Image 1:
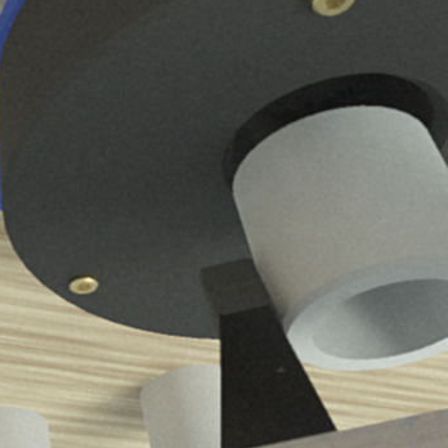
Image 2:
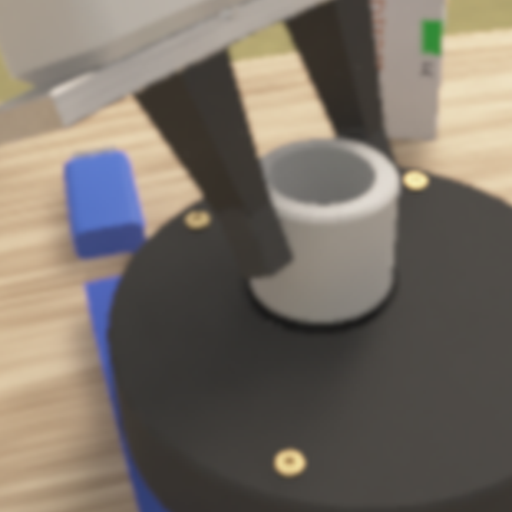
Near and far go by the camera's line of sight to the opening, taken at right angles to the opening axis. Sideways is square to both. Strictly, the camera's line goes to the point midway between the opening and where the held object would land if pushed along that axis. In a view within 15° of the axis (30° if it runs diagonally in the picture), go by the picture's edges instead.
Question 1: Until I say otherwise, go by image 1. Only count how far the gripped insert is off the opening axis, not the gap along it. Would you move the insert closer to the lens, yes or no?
Yes
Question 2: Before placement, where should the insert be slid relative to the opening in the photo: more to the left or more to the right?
It should be slid more to the right.
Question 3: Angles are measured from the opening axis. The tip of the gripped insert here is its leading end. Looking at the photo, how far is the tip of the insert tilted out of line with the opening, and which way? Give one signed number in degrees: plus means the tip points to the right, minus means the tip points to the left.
-2°
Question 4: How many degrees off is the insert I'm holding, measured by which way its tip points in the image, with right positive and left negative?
-2°
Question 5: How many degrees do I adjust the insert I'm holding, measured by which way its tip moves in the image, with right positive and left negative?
2°
